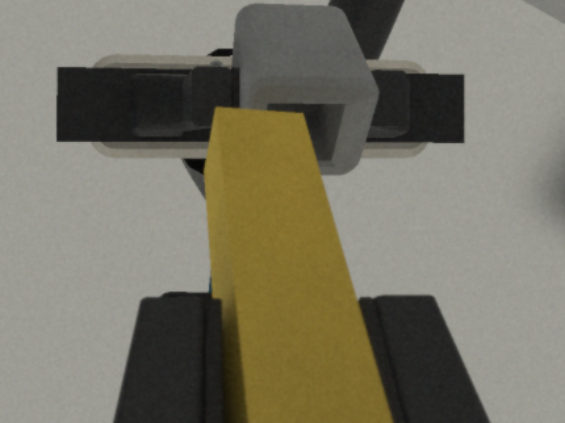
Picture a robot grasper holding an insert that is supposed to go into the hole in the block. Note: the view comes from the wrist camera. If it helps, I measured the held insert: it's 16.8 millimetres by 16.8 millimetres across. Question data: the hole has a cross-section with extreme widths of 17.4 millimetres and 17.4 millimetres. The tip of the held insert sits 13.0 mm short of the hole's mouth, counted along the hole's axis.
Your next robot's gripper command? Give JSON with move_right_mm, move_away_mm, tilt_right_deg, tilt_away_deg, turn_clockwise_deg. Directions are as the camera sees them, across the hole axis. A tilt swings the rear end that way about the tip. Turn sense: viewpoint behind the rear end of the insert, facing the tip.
{"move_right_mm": 10.7, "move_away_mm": 12.8, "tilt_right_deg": -1, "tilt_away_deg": 0, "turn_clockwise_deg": -5}
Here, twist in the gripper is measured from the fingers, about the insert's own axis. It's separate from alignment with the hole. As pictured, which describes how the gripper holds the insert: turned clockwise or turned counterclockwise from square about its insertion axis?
It's held turned clockwise from square.
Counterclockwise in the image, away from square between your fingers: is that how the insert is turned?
No
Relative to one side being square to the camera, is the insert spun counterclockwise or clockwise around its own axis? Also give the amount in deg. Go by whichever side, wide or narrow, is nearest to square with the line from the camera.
Clockwise, 18°
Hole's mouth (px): (302, 136)
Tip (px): (251, 143)
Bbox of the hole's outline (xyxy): [260, 105, 346, 163]
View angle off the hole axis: 43°
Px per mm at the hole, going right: 4.4
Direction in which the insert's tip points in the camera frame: [-0.11, -0.65, 0.75]
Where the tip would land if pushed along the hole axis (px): (246, 102)
